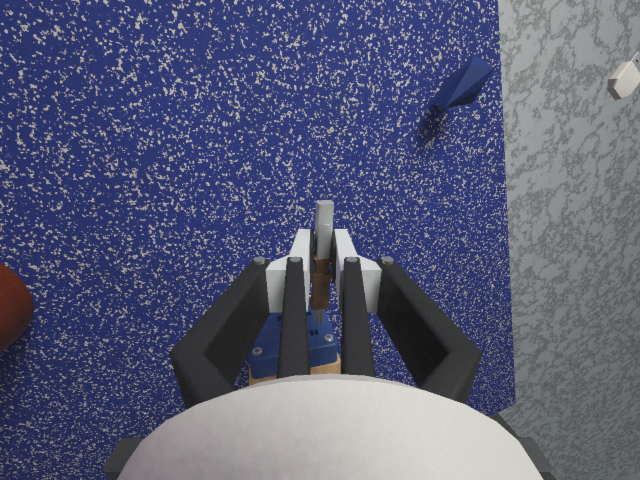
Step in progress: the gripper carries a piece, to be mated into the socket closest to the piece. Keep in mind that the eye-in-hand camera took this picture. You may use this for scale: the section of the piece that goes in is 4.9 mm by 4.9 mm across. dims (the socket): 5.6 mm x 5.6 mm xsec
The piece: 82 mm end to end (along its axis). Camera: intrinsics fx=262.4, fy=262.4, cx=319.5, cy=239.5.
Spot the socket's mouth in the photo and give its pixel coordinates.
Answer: (314, 332)

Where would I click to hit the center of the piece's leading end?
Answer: (318, 321)

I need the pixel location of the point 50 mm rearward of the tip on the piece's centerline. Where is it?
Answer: (322, 255)

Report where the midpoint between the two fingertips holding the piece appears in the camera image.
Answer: (322, 246)

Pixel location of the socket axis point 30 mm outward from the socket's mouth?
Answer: (312, 296)

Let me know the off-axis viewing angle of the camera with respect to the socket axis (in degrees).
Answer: 48.5°

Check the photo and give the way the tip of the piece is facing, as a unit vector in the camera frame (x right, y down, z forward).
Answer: [-0.04, 0.89, 0.45]

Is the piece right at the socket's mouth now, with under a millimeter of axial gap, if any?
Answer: no

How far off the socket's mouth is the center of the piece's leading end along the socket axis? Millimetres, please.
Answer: 14 mm

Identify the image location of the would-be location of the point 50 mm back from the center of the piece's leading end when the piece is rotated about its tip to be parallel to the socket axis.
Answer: (316, 252)

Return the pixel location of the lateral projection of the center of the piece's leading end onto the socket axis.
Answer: (313, 316)

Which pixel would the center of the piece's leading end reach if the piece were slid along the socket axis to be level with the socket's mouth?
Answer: (319, 338)

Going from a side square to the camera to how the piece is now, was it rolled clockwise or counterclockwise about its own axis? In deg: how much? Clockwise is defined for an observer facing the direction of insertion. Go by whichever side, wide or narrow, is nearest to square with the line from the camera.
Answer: Hard to tell from this view: somewhere between 15.0° clockwise and 33.0° counterclockwise. I'd look again from closer, or from another side.

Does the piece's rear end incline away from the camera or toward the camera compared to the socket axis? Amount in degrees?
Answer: toward, 4.4°

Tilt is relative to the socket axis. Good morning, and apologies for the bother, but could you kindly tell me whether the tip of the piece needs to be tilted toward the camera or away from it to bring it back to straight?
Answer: Toward

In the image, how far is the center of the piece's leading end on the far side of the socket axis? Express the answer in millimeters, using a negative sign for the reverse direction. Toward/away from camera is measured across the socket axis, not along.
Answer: -6

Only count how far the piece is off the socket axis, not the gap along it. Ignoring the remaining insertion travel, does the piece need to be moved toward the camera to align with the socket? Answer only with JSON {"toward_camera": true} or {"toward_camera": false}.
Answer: {"toward_camera": false}

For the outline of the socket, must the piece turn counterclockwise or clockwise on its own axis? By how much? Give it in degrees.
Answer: Unclear from this view: probably between 13.0° clockwise and 35.0° counterclockwise. A closer look or another angle would help.

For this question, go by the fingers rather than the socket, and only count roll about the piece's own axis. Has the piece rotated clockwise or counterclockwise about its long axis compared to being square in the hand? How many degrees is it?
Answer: Hard to tell from this view: somewhere between 22.0° clockwise and 25.0° counterclockwise. A closer look or another angle would help.

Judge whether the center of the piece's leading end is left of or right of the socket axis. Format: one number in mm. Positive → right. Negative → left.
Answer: 3

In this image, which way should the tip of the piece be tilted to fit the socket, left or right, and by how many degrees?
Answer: Right, 3.5 degrees

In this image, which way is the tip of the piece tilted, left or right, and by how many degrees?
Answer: Left, 3.5 degrees
